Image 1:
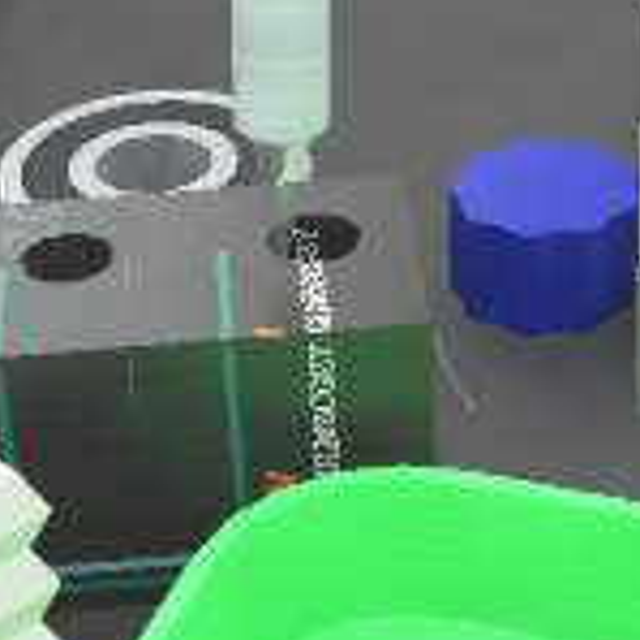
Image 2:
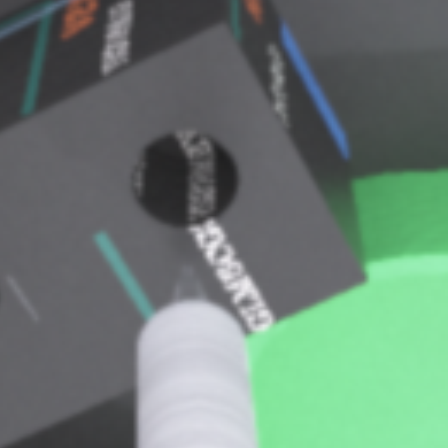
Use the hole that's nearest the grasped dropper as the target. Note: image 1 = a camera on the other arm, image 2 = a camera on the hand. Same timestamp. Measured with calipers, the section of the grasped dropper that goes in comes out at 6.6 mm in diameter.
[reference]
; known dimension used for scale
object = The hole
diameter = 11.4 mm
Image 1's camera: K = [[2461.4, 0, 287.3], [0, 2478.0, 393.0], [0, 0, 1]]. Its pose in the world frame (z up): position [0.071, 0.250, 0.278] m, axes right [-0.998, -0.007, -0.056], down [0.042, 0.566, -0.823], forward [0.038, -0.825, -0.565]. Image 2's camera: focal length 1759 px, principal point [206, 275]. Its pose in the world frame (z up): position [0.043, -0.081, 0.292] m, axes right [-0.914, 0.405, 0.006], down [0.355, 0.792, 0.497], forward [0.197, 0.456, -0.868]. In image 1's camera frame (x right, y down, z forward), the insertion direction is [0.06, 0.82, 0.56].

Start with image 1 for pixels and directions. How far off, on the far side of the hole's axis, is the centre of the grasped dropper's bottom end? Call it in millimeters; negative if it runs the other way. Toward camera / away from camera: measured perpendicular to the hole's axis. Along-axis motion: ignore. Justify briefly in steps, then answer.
Image 1: leading end at [281, 265], hole at [314, 238]
Image 2: leading end at [187, 271], hole at [185, 180]
Let g be the gap along the axis, d the offset away from image 1's camera, and s the offset to the right in image 1
s ≈ -4.1 mm
In image 1 it looks -2.9 mm out along the axis: 0.86 g + 0.51 d = -2.9
In image 2 it looks 9.7 mm out along the axis: 0.45 g - 0.8 d - 0.4 s = 9.7
Solving: g = 2.0 mm, d = -9.0 mm
So: -9.0

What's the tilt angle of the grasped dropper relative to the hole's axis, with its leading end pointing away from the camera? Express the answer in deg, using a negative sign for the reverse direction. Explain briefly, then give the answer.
Leading end at [281, 265]
30 mm back along its center line: [280, 24]
If it were straight, that would be at [265, 31]
The difference has a component of 6.9 px farther from the camera
At about 4.04 px/mm, that's 6.9 / 4.04 = 1.7 mm
Its tail end leans asin(1.7 / 30) = 3° that way, so its leading end points closer to the camera
So: -3

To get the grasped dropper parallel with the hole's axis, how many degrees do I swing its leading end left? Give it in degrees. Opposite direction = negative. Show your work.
Leading end at [281, 265]
30 mm back along its center line: [280, 24]
If it were straight, that would be at [265, 31]
The difference has a component of 15.9 px right
At about 9.07 px/mm, that's 15.9 / 9.07 = 1.8 mm
Its tail end leans asin(1.8 / 30) = 3° that way, so its leading end points left
So: -3
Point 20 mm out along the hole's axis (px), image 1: [305, 88]
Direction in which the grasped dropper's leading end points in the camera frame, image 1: [0.00, 0.86, 0.52]
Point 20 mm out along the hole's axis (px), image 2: [184, 274]
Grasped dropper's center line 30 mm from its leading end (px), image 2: [195, 409]
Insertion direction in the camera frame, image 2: [-0.01, -0.50, 0.87]
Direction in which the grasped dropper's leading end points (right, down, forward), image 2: [-0.03, -0.43, 0.90]
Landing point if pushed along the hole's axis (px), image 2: [187, 262]
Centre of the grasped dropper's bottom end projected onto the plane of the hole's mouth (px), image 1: [282, 280]
